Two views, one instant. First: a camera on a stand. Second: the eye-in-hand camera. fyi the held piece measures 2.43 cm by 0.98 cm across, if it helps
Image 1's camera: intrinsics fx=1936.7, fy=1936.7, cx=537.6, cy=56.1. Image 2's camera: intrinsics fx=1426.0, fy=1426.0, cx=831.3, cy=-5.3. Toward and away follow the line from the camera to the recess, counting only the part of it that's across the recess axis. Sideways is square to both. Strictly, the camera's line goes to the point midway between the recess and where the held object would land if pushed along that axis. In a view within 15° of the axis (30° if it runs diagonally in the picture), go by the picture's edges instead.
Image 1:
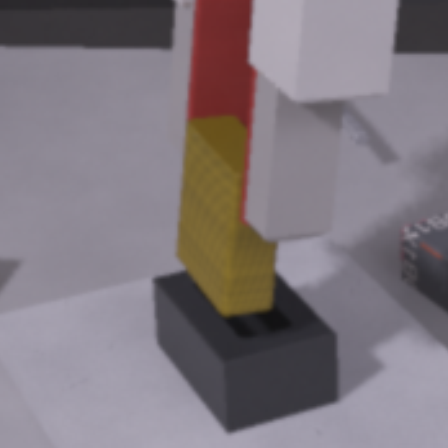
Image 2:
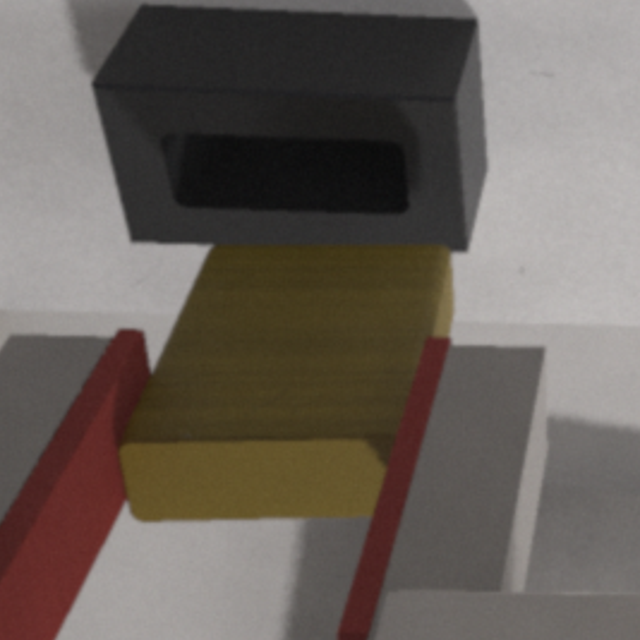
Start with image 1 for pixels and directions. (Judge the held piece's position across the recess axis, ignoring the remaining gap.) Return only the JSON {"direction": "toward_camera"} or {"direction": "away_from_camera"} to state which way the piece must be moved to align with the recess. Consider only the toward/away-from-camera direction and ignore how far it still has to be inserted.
{"direction": "away_from_camera"}
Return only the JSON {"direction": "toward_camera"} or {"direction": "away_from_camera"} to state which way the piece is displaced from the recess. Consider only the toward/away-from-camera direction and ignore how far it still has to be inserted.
{"direction": "toward_camera"}
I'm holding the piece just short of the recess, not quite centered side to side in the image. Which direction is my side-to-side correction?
Rightward.
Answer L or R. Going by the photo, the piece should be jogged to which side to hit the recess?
R
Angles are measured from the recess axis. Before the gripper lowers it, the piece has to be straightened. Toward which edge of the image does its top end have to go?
Left
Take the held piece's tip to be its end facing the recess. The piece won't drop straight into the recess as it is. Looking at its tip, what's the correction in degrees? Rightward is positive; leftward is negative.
+7°
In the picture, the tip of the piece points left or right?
left
